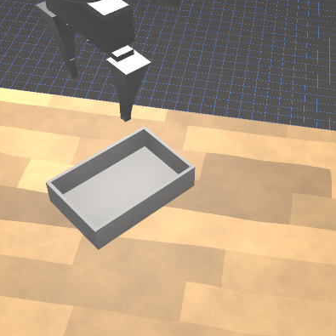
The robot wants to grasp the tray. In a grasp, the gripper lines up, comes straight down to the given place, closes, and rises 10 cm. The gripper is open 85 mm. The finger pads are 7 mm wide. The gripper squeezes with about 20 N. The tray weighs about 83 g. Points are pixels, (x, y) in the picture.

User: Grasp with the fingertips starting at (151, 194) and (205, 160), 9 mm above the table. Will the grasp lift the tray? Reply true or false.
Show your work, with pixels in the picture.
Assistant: Way in: clear.
The fingers overlap it by 24 mm from their tips.
Width at the pads: 3 mm
Once gripped, the pads press on it head-on.
Weight: about 83 g
Center of mass: (123, 186), 75 mm horizontally from the middle of where it's gripped
The pads can hold that.
Answer: true
